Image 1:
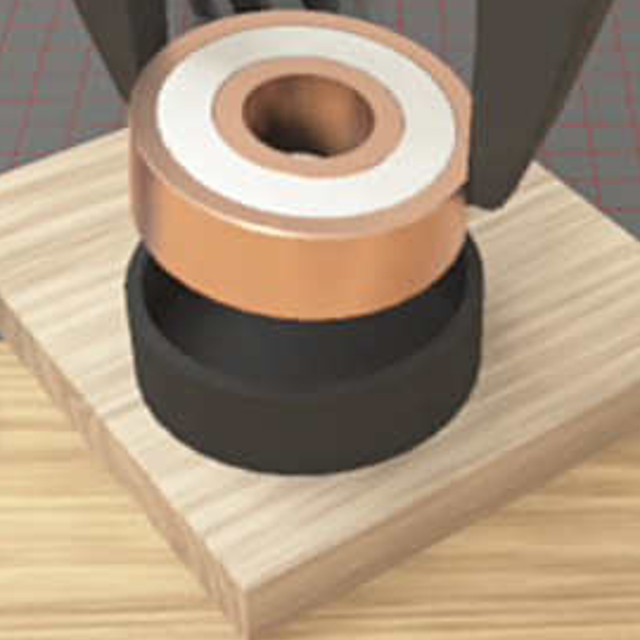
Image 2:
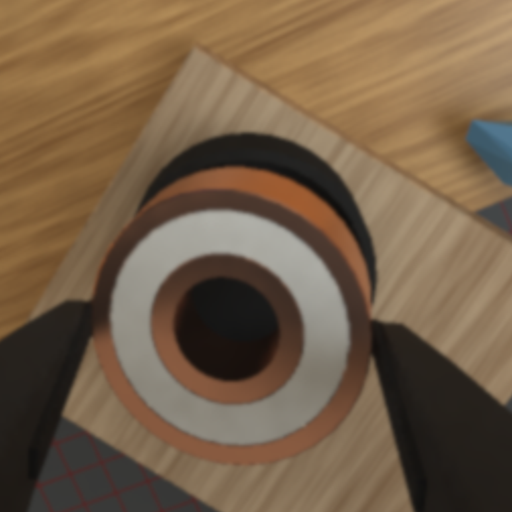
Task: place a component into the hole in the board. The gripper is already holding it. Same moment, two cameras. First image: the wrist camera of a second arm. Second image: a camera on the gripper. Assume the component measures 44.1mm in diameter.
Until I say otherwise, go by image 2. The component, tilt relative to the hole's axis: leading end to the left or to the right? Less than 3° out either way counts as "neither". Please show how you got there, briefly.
Leading end at (239, 294)
10 mm back along its center line: (229, 319)
If it were straight, that would be at (238, 321)
The difference has a component of 8.9 px to the left
At about 6.32 px/mm, that's 8.9 / 6.32 = 1.4 mm
Its rear end leans asin(1.4 / 10) = 8° that way, so its leading end points to the right
=> right

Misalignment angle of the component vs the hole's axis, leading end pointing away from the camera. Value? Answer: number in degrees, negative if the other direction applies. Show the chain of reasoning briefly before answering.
Leading end at (239, 294)
10 mm back along its center line: (229, 319)
If it were straight, that would be at (238, 321)
The difference has a component of 1.3 px nearer to the camera
At about 6.03 px/mm, that's 1.3 / 6.03 = 0.2 mm
Its rear end leans asin(0.2 / 10) = 1° that way, so its leading end points further from the camera
=> 1

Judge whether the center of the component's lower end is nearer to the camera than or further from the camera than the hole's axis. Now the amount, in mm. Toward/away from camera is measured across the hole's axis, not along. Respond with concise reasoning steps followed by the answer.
Image 2: leading end at (239, 294), hole at (247, 274)
Image 1: leading end at (300, 196), hole at (305, 271)
Let g be the gap along the axis, d the offset away from image 2's camera, and s the offset to the right in image 2
s ≈ -1.4 mm
In image 2 it looks 3.2 mm out along the axis: 0.38 g + 0.92 d + 0.01 s = 3.2
In image 1 it looks 9.7 mm out along the axis: 0.77 g + 0.56 d + 0.3 s = 9.7
Solving: g = 15.2 mm, d = -2.8 mm
=> 2.8 mm nearer

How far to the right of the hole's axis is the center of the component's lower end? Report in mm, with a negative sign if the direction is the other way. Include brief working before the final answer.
Leading end at (239, 294), hole at (247, 274)
Gap along the axis ≈ 15.3 mm
Pushed straight in, it lands at (240, 260)
Its miss has a component of 7.3 px to the left
Scale that way ≈ 5.22 px/mm
Offset = 7.3 / 5.22 = 1.4 mm
=> -1.4
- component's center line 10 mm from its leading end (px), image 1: (306, 137)
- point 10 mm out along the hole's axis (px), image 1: (302, 213)
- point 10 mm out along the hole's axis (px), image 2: (247, 297)
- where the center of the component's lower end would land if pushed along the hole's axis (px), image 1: (305, 286)
